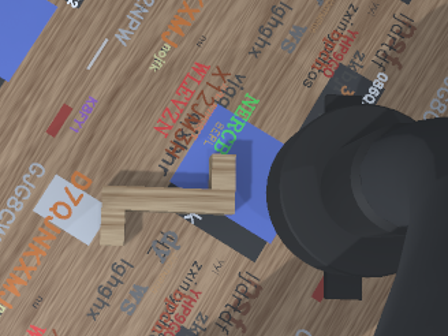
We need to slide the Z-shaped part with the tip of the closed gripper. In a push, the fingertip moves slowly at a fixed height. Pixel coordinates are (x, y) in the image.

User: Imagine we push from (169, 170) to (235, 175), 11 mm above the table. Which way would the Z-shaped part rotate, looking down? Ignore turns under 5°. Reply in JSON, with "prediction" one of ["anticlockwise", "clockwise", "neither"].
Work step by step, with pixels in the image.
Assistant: In the image, it goes mostly right.
The center of mass is at (167, 200).
The push's line passes above the center of mass.
Pushing right, above the center of mass, turns it clockwise.
Answer: {"prediction": "clockwise"}
